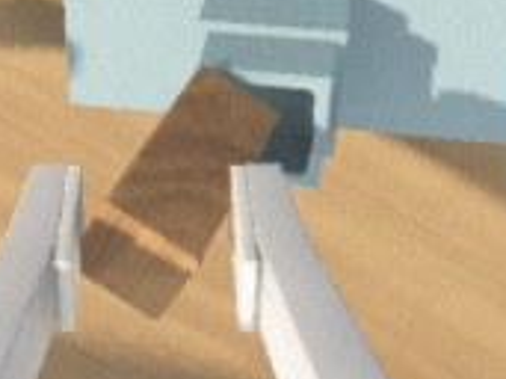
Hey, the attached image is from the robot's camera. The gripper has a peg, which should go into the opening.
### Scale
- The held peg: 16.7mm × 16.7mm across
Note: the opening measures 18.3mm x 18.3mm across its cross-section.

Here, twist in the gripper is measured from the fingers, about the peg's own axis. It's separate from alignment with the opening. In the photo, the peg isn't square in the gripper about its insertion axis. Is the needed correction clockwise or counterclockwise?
Counterclockwise
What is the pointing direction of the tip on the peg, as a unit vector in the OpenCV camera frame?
[0.38, -0.55, 0.74]
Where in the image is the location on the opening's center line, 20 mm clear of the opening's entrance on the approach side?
(249, 195)
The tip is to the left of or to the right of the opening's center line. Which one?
Left
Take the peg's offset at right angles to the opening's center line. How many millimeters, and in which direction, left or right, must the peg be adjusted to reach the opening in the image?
7.5 mm, right
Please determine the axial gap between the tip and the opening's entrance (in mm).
2.6
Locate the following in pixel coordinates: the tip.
(220, 120)
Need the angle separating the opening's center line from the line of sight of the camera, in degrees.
33.0
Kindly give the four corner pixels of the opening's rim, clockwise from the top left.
(212, 82), (316, 91), (307, 176), (209, 166)
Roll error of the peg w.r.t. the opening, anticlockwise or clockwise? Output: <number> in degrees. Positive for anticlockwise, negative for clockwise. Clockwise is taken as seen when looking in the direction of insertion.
-25.6
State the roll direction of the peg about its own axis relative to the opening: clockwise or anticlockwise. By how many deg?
25.6° clockwise
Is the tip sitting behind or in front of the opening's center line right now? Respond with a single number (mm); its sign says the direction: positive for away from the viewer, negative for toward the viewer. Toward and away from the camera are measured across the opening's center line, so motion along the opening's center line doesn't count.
-2.1
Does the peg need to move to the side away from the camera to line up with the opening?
Yes
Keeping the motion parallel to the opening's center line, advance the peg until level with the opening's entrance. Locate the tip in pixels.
(222, 112)
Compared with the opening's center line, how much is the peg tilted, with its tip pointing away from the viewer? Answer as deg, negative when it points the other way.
-4.2
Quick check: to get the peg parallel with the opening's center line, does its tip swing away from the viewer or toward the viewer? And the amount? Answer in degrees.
4.2° away
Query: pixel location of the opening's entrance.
(260, 130)
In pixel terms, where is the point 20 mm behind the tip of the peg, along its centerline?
(179, 185)
